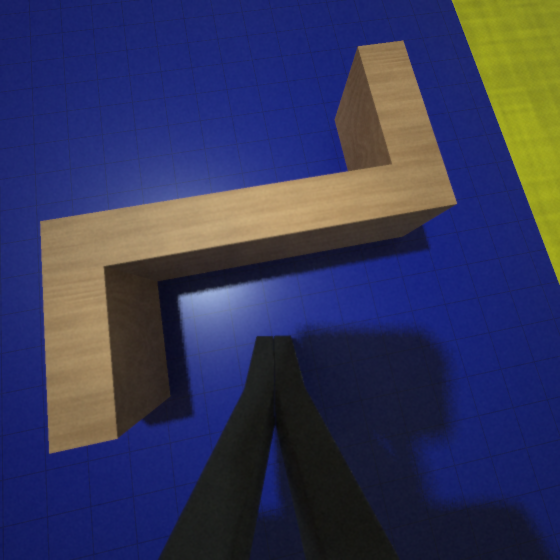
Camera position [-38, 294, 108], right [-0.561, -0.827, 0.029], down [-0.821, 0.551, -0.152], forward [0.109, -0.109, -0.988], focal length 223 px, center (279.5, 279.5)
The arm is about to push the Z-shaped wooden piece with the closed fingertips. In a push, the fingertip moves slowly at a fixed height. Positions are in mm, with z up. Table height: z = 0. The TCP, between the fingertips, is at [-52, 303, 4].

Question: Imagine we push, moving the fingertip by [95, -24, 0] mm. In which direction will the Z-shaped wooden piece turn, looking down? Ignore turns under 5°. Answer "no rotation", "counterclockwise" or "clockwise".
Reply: clockwise
